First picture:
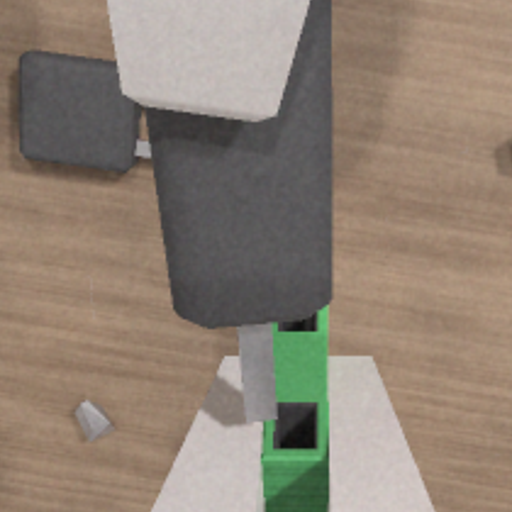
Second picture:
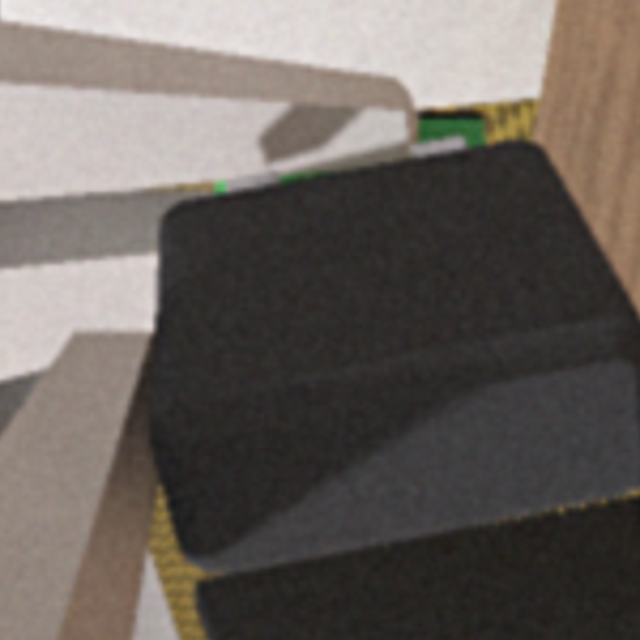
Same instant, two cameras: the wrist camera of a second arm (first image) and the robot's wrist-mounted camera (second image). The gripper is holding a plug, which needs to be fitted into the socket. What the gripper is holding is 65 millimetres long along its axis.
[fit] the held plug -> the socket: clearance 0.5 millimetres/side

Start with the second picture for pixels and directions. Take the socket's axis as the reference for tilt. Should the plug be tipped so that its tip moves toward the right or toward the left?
Its tip should move toward the right.
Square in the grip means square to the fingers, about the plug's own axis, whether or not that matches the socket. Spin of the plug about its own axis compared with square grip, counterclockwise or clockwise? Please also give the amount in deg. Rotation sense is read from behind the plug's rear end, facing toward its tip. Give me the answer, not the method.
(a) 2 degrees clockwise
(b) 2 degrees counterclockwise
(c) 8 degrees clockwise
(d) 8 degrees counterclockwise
d
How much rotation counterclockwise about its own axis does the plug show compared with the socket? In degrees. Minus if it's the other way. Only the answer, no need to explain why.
+8
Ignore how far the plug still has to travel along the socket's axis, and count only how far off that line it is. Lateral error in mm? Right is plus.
-1.2 mm
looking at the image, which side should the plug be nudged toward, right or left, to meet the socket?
right
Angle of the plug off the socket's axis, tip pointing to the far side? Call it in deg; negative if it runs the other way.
+2
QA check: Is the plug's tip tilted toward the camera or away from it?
The tip is tilted 2° away from the camera.
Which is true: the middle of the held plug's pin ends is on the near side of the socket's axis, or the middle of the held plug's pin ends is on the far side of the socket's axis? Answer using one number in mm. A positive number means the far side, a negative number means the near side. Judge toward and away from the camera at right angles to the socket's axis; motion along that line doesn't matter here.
-6.0
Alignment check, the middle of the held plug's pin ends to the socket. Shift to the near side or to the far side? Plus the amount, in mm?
6.0 mm to the far side
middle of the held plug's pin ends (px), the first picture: [253, 357]
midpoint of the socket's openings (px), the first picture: [297, 365]
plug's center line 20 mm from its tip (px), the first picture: [243, 231]
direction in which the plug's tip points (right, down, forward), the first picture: [0.02, 0.79, 0.62]
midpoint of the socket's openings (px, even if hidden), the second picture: [352, 211]
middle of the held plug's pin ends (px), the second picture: [346, 171]
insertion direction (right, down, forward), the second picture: [0.01, -0.49, 0.87]
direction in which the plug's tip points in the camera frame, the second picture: [-0.14, -0.47, 0.87]
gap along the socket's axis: 2.1 mm
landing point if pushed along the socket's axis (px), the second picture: [347, 165]
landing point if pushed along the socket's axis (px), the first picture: [253, 367]
